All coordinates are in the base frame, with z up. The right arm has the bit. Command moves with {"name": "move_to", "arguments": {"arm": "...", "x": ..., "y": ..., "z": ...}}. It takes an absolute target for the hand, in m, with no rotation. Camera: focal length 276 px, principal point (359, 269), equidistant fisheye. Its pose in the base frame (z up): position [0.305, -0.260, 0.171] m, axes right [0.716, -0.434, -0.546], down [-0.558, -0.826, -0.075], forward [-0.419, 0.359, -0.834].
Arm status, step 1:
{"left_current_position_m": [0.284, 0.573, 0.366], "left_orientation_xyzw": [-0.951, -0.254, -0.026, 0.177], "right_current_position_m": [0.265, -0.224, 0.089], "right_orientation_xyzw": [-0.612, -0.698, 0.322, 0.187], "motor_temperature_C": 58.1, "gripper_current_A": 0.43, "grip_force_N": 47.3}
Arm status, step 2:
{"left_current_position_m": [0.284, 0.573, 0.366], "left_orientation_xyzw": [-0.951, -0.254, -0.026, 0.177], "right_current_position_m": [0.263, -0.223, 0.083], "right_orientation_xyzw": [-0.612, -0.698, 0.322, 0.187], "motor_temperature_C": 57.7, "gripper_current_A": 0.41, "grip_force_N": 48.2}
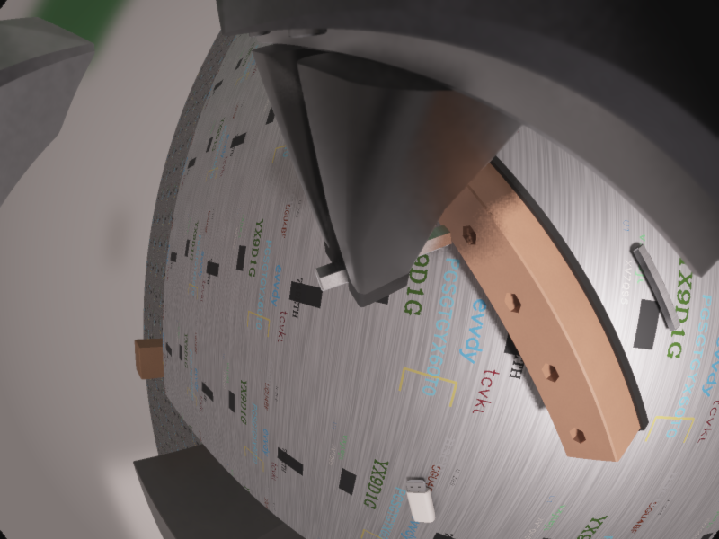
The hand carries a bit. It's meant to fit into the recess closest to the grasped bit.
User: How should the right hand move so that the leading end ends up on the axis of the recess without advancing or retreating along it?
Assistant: {"name": "move_to", "arguments": {"arm": "right", "x": 0.263, "y": -0.227, "z": 0.083}}

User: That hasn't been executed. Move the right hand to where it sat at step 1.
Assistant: {"name": "move_to", "arguments": {"arm": "right", "x": 0.265, "y": -0.224, "z": 0.089}}
